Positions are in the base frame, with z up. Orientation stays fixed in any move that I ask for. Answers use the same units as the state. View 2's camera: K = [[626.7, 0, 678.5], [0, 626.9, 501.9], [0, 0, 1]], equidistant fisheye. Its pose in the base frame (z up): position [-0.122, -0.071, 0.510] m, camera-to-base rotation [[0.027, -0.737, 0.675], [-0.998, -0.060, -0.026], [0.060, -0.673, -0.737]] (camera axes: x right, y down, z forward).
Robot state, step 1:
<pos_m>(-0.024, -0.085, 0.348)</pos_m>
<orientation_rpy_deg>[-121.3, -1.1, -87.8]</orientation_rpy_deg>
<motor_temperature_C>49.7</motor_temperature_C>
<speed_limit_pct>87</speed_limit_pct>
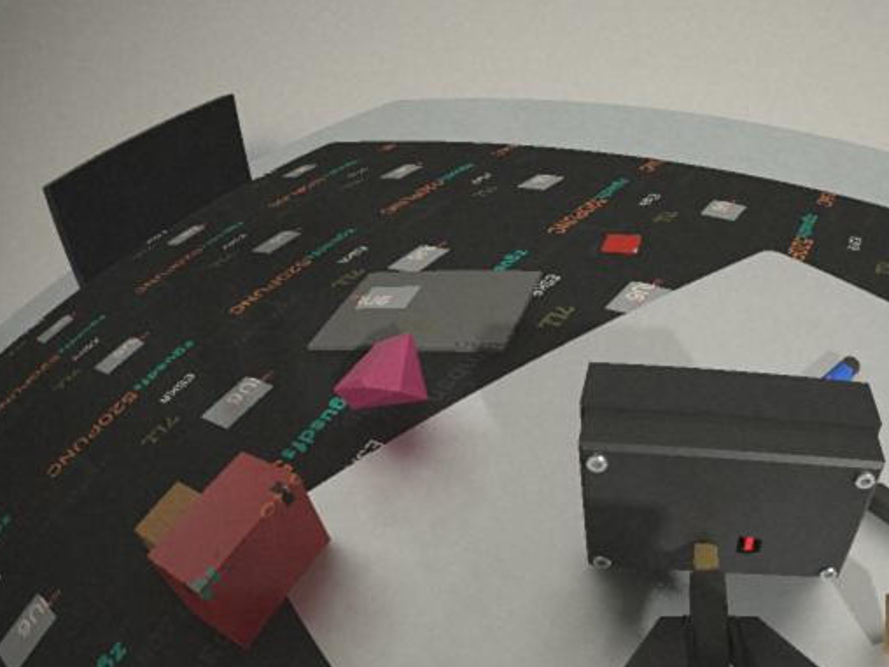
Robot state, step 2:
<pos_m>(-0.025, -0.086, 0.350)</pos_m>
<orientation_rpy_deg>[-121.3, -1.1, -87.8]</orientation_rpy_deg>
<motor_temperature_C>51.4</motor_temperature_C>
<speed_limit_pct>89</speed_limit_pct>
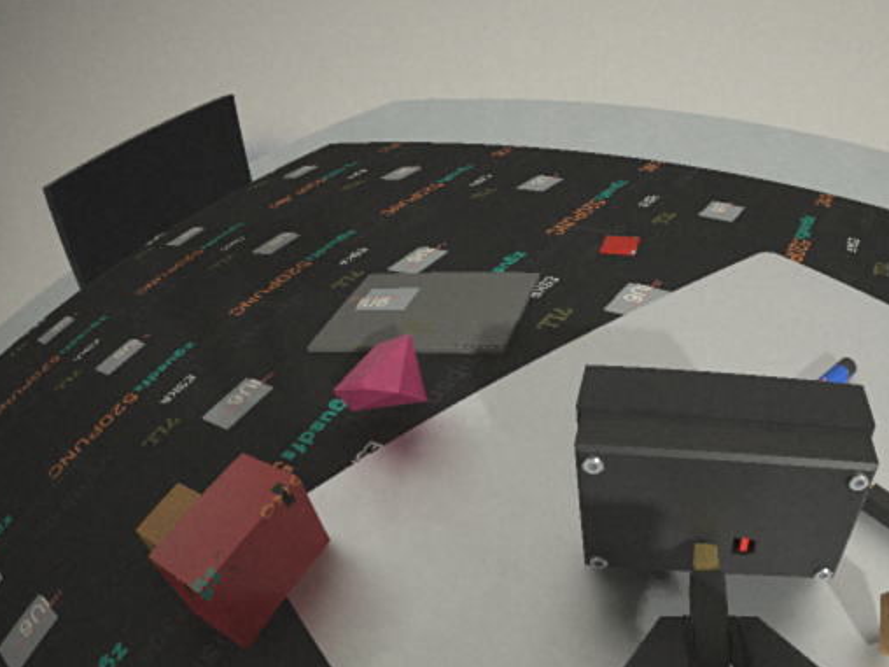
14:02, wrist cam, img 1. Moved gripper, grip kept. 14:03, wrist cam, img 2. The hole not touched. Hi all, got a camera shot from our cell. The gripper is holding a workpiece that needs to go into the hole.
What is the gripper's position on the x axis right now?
-0.025

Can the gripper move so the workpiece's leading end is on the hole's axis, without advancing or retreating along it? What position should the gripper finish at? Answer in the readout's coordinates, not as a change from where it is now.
(-0.025, -0.099, 0.350)
